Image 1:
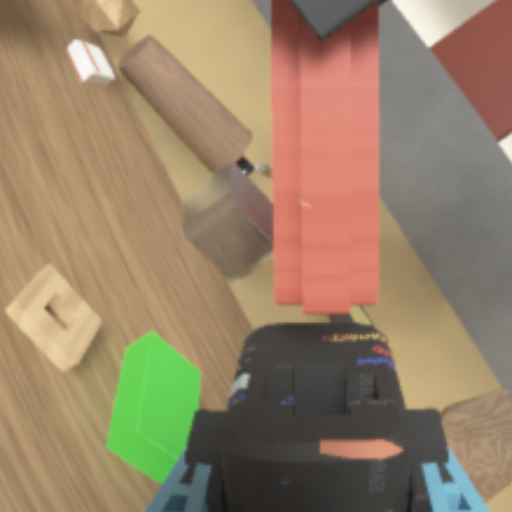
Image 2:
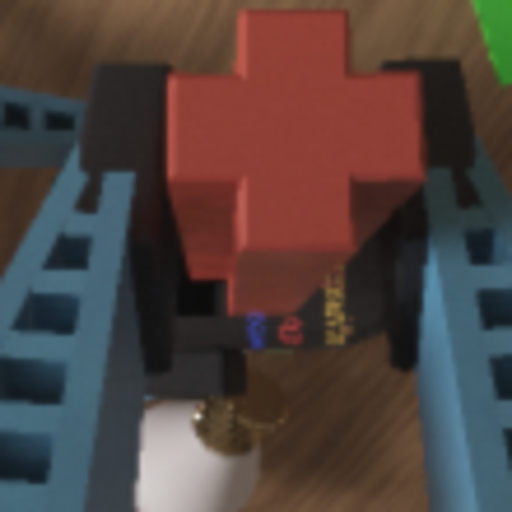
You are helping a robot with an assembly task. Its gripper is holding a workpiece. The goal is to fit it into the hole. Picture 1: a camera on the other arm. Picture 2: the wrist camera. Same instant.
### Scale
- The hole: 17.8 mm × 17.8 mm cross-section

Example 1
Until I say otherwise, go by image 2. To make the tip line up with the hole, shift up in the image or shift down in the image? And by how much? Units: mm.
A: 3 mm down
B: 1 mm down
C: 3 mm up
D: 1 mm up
D
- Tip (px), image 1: (326, 298)
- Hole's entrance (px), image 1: (320, 387)
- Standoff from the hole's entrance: 11 mm
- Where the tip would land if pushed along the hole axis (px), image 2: (259, 259)
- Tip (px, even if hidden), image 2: (259, 251)
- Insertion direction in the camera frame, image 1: [0.00, 0.99, 0.13]
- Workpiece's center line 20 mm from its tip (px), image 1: (325, 179)
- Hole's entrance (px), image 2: (182, 251)
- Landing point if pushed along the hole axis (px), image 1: (326, 359)
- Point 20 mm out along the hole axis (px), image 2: (171, 235)
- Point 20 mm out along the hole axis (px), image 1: (319, 266)
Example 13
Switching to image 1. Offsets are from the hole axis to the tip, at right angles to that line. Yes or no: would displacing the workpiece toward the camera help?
Yes
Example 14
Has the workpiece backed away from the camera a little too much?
Yes
